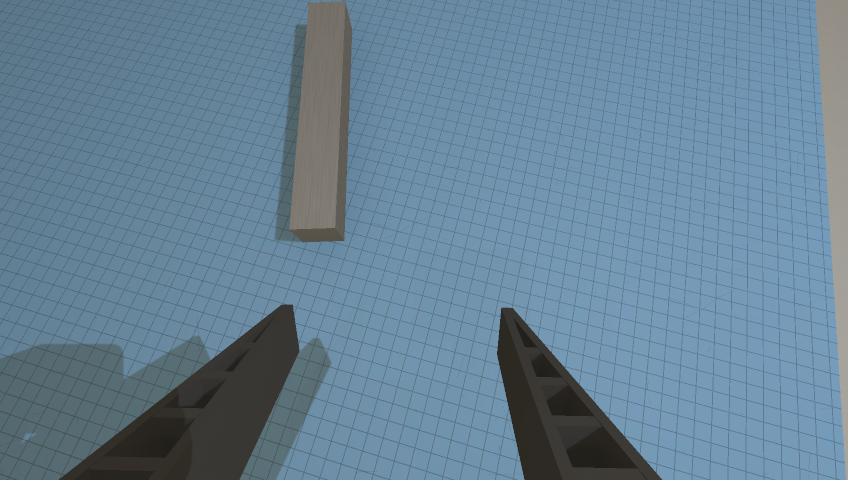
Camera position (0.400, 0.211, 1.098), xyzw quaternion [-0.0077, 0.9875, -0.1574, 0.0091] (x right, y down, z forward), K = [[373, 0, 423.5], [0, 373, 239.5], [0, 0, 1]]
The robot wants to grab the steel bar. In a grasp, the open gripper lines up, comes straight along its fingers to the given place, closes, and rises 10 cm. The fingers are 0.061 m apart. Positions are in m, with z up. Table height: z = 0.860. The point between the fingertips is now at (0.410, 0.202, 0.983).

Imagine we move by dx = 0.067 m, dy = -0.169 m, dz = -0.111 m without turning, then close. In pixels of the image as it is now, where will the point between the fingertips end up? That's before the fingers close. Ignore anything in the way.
(327, 102)

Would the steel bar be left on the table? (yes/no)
no

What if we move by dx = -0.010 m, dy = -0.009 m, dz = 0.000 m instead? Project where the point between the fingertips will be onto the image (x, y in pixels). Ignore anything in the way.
(429, 301)

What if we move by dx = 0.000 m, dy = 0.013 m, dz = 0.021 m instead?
(387, 381)

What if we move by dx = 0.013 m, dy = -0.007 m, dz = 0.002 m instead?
(354, 304)

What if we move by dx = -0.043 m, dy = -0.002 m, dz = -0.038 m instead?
(513, 334)
